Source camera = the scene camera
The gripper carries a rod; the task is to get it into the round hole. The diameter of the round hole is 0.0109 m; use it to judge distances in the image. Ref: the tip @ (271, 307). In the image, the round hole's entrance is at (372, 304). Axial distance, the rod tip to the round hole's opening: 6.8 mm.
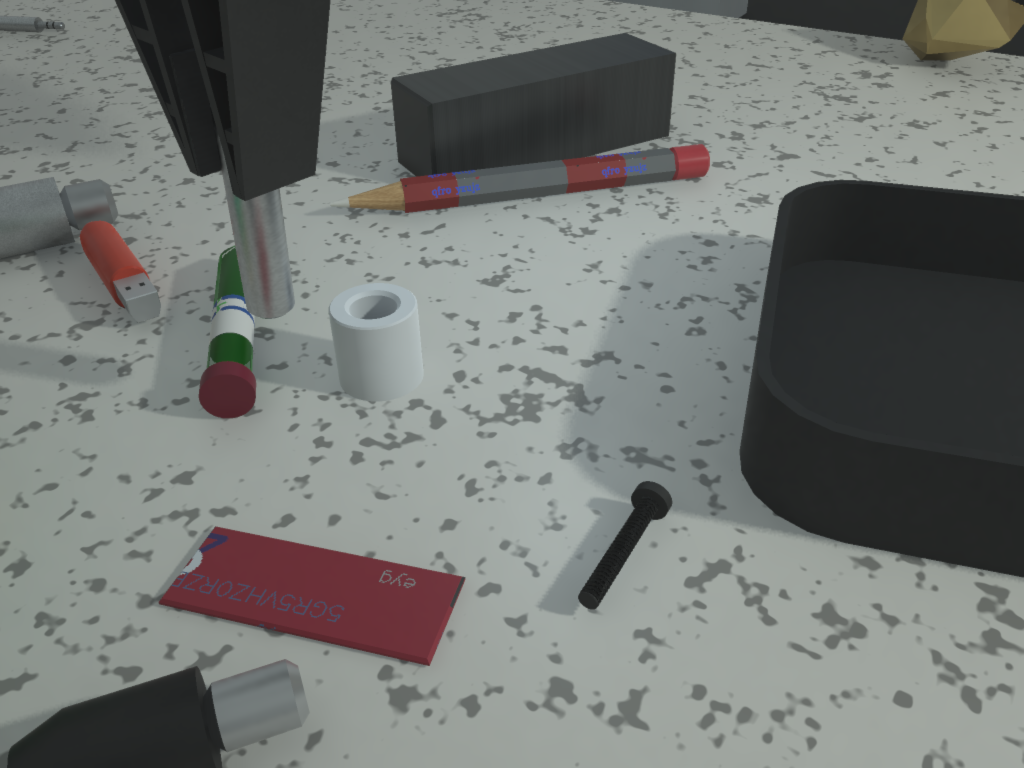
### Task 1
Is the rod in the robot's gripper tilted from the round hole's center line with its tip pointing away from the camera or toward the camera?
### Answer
Away
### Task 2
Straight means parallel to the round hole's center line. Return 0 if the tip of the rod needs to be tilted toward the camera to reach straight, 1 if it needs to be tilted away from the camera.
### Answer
0
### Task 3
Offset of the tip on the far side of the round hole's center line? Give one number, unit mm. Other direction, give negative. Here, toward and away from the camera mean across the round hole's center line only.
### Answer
-7
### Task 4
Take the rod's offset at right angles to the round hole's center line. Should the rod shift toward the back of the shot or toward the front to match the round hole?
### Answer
Toward the back
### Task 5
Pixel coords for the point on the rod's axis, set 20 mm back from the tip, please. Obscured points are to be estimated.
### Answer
(258, 224)
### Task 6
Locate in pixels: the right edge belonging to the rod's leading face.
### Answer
(290, 305)
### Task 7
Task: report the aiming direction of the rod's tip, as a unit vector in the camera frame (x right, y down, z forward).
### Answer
[-0.04, 0.76, 0.65]
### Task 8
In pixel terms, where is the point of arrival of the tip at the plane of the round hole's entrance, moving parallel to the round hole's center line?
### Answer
(276, 334)
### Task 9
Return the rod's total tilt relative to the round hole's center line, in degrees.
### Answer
5.7°
